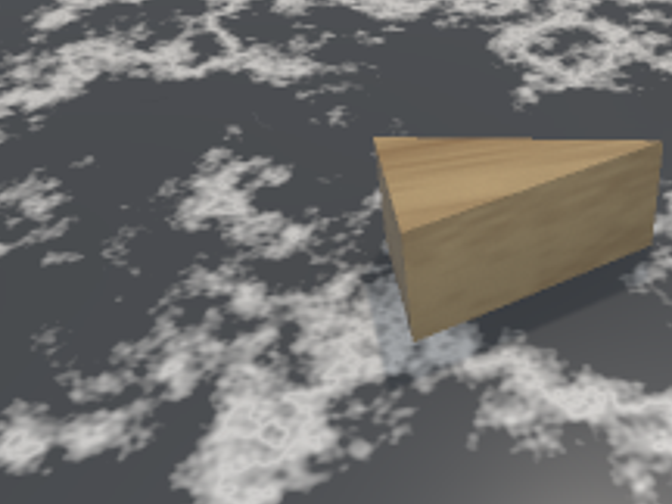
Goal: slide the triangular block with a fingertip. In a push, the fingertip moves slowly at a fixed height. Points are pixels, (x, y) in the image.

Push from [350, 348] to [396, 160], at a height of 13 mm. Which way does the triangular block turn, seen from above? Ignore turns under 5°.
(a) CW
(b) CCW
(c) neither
a
